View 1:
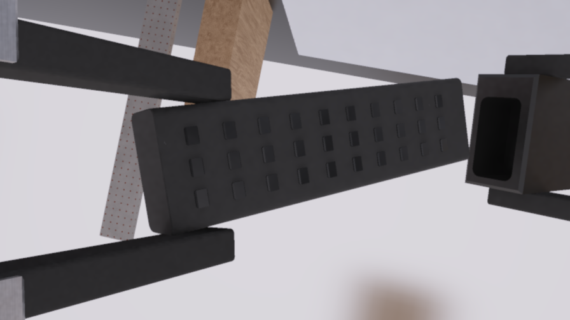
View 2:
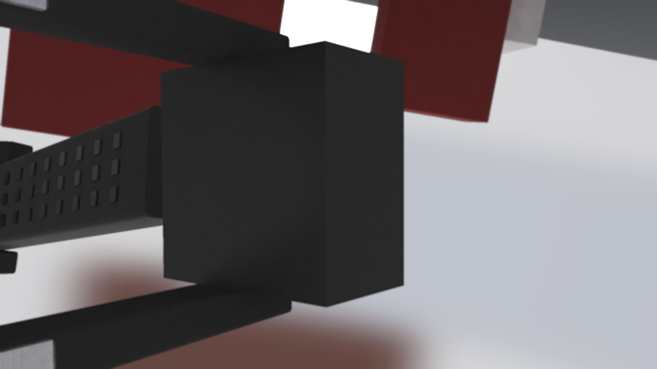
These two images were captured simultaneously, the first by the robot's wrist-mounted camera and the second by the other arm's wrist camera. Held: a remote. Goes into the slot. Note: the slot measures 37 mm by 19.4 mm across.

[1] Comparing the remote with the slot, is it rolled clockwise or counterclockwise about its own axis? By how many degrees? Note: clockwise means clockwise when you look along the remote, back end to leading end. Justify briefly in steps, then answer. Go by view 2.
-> Across its leading end, its midline runs from (169, 219) to (174, 110)
Matched to the slot, that would run from (177, 219) to (166, 108)
So it's rolled about 10° counterclockwise
Final answer: 10° counterclockwise
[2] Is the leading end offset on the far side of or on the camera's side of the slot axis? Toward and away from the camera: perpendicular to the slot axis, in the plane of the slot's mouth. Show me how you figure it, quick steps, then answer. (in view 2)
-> View 2: leading end at (171, 163), slot at (205, 186)
View 1: leading end at (448, 120), slot at (495, 138)
Let g be the gap along the axis, d the offset away from view 2's camera, and s the offset downward in view 2
s ≈ -6.5 mm
In view 2 it looks 10.3 mm out along the axis: 0.63 g - 0.78 d - 0.02 s = 10.3
In view 1 it looks 19.1 mm out along the axis: 0.5 g + 0.86 d + 0.07 s = 19.1
Solving: g = 25.8 mm, d = 7.8 mm
Final answer: Far side
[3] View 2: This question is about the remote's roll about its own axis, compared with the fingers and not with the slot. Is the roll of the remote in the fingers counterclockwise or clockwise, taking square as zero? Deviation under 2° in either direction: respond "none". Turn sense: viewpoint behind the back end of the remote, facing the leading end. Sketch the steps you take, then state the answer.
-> Across its leading end, its midline runs from (169, 219) to (174, 110)
Square in the fingers, that would run from (169, 219) to (173, 110)
So it's rolled about 1° counterclockwise
Final answer: none
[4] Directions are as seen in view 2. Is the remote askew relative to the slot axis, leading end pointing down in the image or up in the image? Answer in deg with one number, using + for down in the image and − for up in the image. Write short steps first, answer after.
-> Leading end at (171, 163)
50 mm back along its center line: (89, 185)
If it were straight, that would be at (88, 166)
The difference has a component of 19.7 px down in the image
At about 2.74 px/mm, that's 19.7 / 2.74 = 7.2 mm
Its back end leans asin(7.2 / 50) = 8° that way, so its leading end points up in the image
Final answer: -8
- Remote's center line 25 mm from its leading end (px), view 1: (410, 127)
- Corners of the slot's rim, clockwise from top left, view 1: (481, 96), (522, 98), (510, 182), (471, 175)
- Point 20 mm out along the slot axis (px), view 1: (470, 137)
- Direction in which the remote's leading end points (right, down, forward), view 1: [0.80, -0.16, 0.57]
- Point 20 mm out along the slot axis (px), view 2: (161, 185)
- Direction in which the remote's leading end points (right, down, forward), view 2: [0.76, -0.13, -0.63]
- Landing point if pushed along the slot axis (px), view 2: (226, 162)
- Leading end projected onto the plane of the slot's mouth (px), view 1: (482, 122)
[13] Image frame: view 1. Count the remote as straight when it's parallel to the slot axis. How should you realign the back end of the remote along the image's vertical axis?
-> Tilt it up
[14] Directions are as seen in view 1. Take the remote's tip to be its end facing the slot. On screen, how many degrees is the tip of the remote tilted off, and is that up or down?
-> 8°, up
